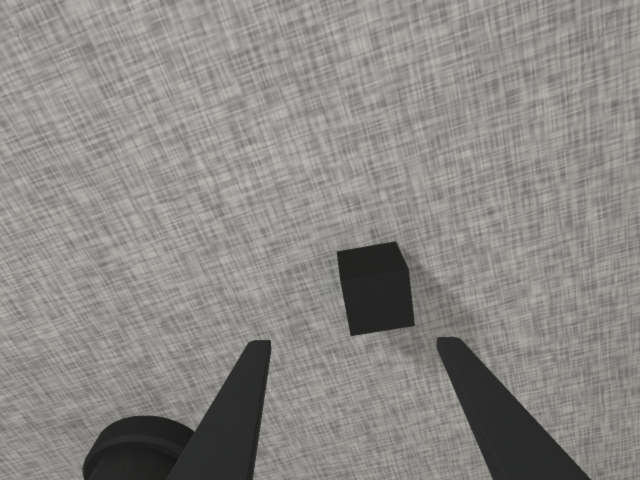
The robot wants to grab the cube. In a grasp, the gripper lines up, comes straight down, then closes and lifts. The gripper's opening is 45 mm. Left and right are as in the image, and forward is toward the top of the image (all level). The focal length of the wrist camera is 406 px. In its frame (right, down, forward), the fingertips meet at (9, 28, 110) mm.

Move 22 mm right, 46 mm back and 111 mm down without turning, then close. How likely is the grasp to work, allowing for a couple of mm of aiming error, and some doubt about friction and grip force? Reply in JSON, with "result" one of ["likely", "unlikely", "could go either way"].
{"result": "likely"}

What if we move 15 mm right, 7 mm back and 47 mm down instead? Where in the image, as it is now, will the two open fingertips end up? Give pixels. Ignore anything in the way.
(321, 282) and (438, 280)

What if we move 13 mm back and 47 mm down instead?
(284, 296) and (399, 294)

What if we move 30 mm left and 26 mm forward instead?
(142, 257) and (327, 255)

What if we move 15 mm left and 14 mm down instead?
(226, 315) and (375, 313)

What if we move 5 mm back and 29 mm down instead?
(280, 302) and (411, 299)

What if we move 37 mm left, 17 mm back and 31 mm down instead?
(179, 329) and (305, 327)
